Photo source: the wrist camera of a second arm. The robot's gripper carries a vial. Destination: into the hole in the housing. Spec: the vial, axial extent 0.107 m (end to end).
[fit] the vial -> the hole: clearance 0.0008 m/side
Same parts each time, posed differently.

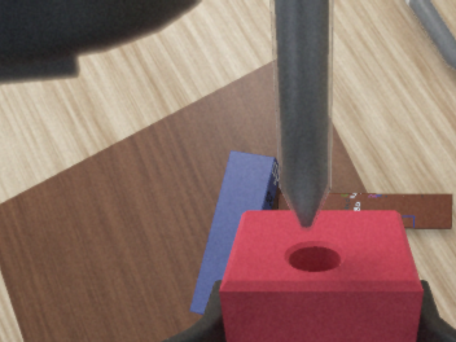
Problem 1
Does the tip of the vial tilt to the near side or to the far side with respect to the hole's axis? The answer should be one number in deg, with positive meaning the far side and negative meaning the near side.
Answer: 0
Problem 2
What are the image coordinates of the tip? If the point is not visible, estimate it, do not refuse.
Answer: (306, 228)
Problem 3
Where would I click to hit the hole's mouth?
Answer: (314, 255)

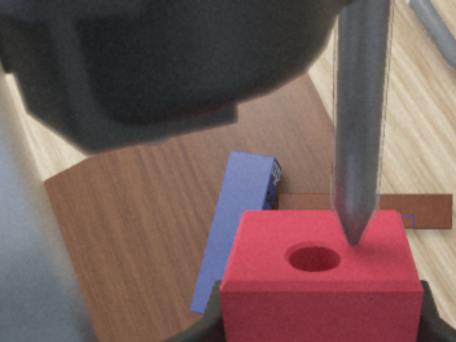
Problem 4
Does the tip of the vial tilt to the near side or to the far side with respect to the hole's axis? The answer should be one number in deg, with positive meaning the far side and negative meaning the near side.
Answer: 0
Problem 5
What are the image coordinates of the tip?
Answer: (352, 246)
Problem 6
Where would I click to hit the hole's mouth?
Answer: (314, 255)

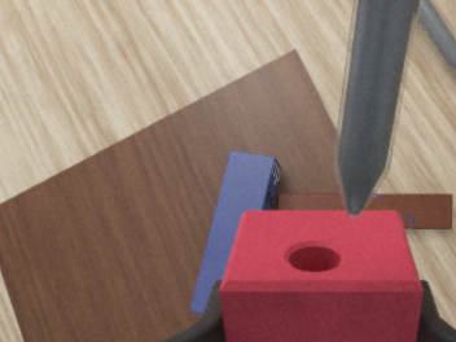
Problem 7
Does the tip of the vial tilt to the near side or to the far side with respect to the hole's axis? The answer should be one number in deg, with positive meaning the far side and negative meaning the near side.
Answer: -8
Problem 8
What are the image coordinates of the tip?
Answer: (353, 216)
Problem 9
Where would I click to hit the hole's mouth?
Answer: (314, 255)

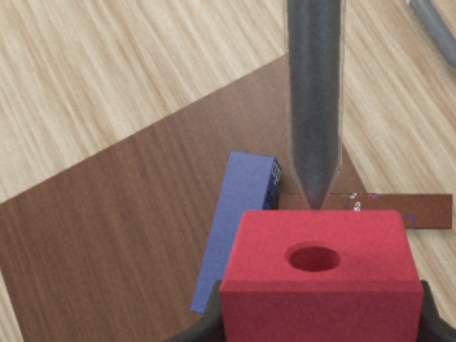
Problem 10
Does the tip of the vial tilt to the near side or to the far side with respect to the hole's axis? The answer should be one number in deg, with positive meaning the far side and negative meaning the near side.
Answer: 0
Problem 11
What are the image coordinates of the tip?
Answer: (315, 210)
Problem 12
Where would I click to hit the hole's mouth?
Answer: (314, 255)

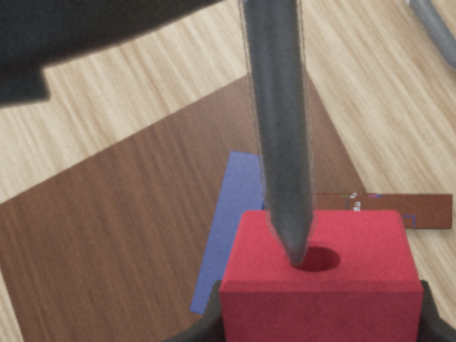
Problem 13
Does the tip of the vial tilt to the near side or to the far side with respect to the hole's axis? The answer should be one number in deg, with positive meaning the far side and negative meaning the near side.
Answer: -5
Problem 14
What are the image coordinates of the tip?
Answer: (296, 263)
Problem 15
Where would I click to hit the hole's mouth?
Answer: (314, 255)

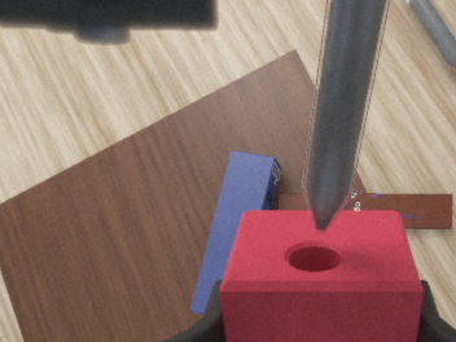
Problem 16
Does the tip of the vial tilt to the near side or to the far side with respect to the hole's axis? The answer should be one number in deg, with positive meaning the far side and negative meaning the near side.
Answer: 3
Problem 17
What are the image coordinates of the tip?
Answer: (320, 230)
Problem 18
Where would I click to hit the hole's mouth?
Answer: (314, 255)
